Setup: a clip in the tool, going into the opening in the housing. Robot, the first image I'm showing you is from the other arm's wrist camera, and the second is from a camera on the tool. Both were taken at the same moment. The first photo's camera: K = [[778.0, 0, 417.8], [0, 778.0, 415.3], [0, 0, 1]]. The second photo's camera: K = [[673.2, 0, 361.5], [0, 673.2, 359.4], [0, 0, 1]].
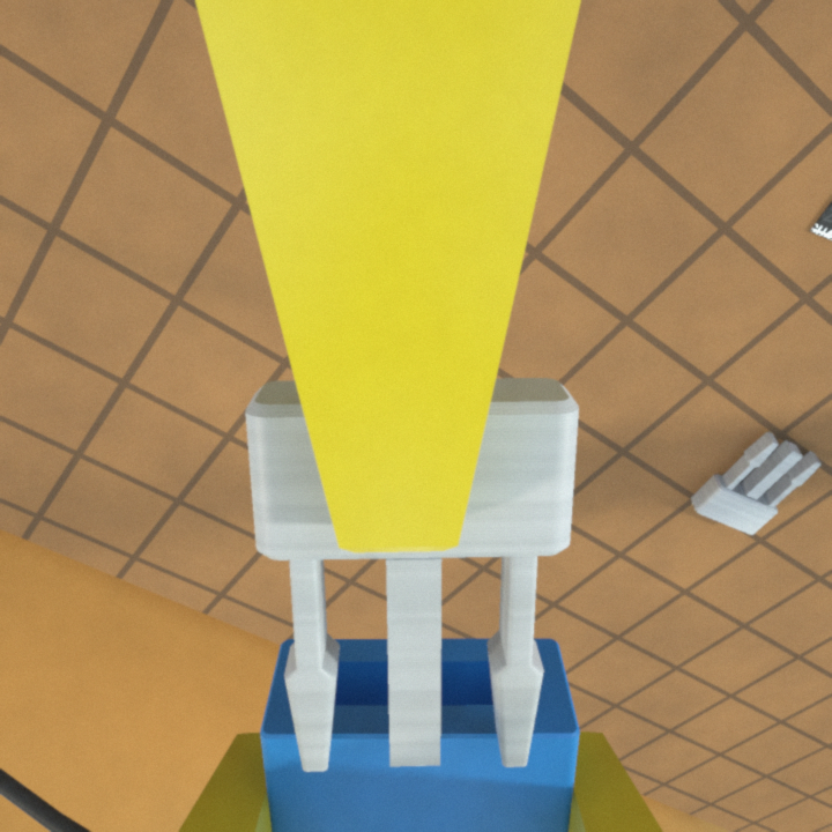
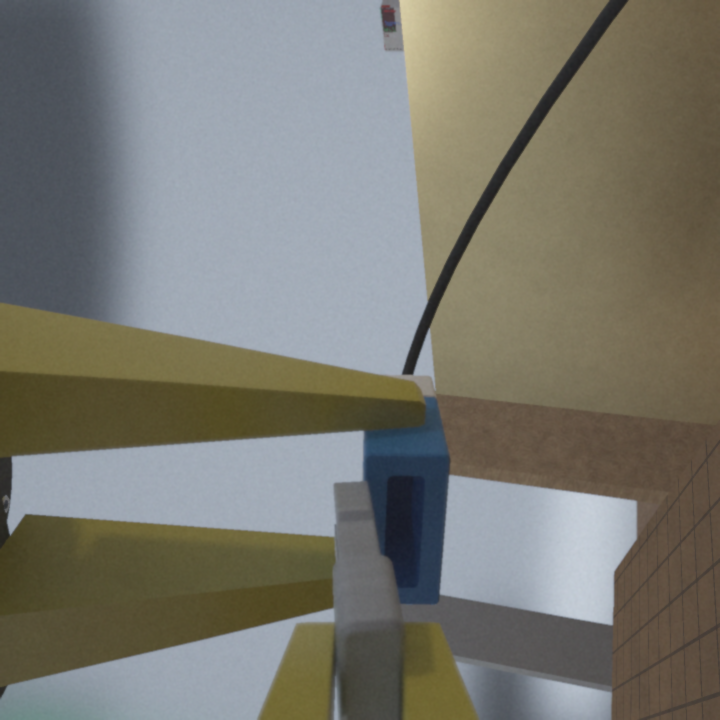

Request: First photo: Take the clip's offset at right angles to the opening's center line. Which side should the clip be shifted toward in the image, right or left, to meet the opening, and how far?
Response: Right, 0.7 mm

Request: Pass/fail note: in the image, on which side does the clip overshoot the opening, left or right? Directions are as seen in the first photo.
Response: Left

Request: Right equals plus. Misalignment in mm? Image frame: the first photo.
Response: -0.7 mm

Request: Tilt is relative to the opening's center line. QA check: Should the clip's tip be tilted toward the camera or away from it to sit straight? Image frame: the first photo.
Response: The tip should be tilted 6° away from the camera.

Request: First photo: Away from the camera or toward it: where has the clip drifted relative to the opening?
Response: Toward it

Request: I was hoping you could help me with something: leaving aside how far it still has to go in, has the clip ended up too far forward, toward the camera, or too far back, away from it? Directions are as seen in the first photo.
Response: forward
